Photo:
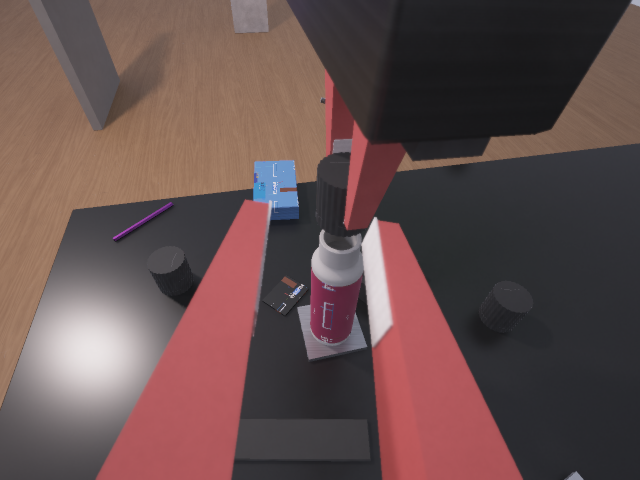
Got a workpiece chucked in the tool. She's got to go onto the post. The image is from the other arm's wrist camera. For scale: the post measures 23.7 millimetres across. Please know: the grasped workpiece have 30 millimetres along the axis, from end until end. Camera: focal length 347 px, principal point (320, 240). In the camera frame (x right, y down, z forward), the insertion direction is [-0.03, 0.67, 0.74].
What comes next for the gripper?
It's lined up and straight, so push it straight on.

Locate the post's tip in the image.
(340, 237)

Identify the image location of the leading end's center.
(342, 217)

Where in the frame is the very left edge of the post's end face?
(320, 234)

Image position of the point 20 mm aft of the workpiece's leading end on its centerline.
(346, 187)

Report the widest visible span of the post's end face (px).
41

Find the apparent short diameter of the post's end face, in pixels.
30

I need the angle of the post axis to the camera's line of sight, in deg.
43

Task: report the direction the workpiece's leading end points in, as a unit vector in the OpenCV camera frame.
[-0.03, 0.67, 0.74]

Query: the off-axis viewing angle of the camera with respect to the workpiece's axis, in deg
46

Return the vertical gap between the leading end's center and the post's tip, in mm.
15

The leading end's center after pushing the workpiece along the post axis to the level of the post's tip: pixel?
(340, 237)

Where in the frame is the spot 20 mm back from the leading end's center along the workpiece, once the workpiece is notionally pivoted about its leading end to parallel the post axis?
(346, 187)
